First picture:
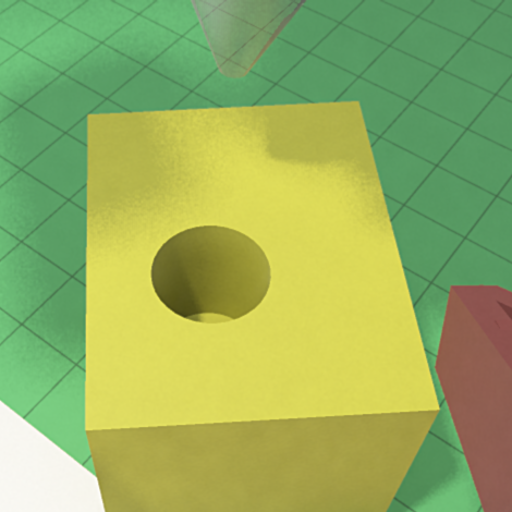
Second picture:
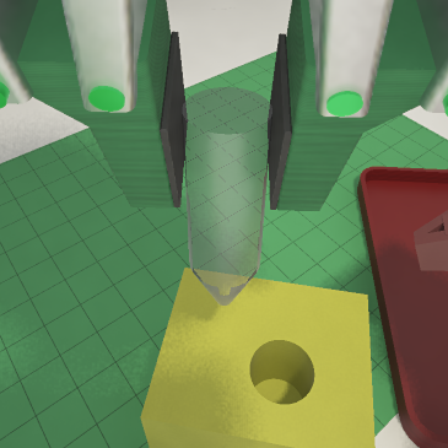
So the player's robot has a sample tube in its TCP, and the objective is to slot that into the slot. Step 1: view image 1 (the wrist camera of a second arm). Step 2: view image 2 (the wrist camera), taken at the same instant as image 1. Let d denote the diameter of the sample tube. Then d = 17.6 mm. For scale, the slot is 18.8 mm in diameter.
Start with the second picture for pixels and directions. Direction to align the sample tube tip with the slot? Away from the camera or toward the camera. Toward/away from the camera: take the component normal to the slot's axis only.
Toward

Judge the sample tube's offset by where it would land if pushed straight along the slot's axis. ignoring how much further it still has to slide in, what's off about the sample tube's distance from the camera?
it's too far

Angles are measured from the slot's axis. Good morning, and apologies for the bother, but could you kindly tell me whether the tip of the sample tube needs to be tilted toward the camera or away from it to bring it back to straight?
Away

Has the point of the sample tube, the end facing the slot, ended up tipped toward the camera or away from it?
Toward the camera
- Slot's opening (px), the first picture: [210, 272]
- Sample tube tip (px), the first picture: [233, 67]
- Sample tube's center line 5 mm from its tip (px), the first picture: [237, 40]
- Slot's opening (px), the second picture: [282, 370]
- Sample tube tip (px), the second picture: [224, 298]
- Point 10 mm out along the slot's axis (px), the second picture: [284, 353]
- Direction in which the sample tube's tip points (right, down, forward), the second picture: [-0.02, 0.81, 0.59]
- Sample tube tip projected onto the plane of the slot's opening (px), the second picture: [224, 346]
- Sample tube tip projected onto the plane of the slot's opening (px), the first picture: [227, 185]

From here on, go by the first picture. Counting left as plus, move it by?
2.1 mm

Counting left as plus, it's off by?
-2.1 mm
